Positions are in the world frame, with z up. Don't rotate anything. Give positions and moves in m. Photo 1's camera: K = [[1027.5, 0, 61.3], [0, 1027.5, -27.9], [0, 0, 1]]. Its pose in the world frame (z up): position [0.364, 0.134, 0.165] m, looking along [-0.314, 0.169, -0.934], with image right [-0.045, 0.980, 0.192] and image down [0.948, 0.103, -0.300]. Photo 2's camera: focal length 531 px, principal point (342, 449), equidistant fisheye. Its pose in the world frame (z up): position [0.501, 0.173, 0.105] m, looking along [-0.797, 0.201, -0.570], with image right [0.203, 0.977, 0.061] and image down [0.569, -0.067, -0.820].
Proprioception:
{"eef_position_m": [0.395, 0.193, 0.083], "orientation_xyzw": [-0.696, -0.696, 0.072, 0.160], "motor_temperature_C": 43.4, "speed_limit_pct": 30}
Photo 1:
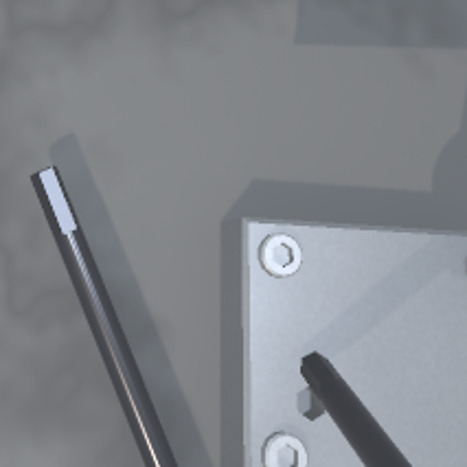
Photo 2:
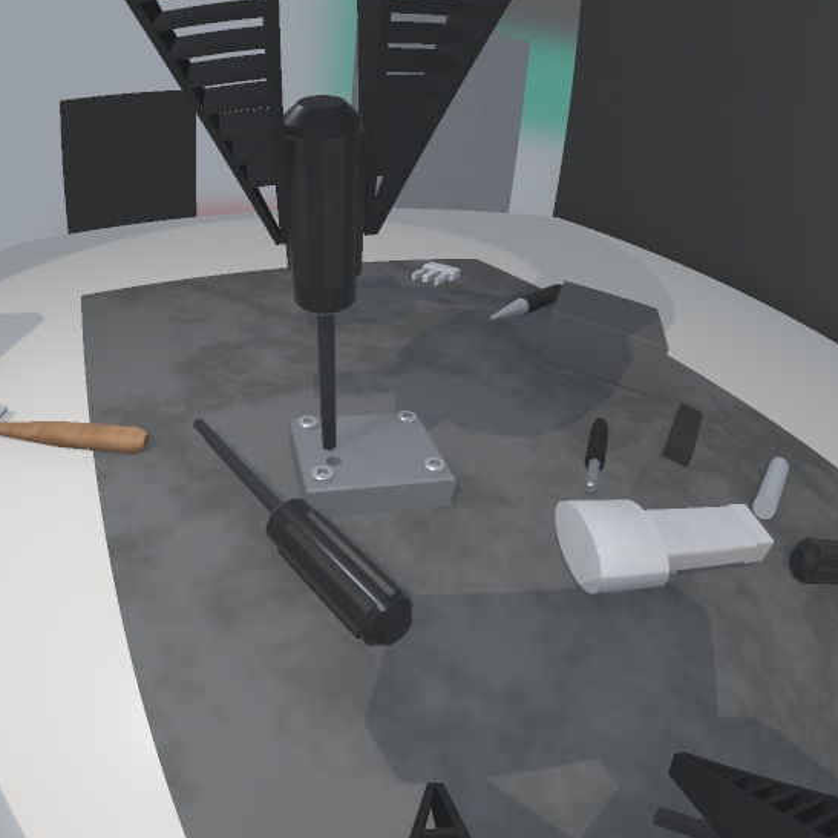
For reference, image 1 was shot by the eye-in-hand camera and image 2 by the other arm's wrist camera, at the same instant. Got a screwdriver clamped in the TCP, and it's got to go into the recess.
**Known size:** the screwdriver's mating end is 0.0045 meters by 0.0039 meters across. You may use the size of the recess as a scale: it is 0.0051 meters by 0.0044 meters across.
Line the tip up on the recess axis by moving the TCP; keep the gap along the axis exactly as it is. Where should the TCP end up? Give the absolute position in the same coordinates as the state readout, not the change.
[0.400, 0.193, 0.083]

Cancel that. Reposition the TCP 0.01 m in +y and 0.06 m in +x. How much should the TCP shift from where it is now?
[0.060, 0.010, 0.000]
